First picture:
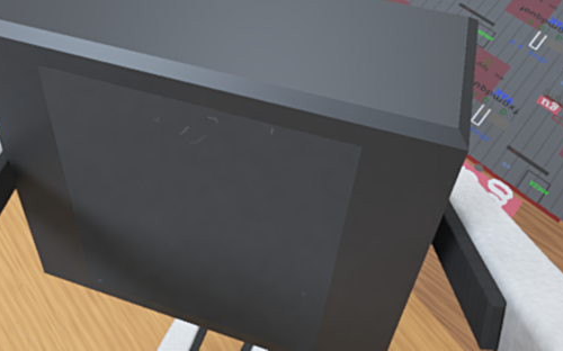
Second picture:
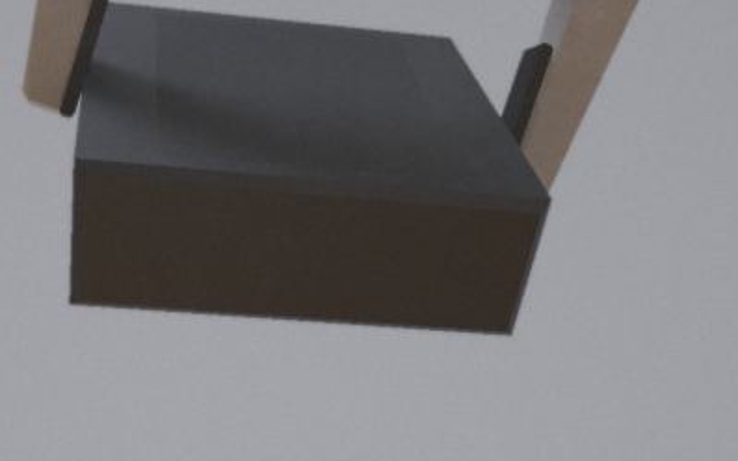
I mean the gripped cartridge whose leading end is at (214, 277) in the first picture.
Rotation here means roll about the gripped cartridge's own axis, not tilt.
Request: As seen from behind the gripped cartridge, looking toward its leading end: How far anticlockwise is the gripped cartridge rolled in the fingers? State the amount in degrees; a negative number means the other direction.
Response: -15
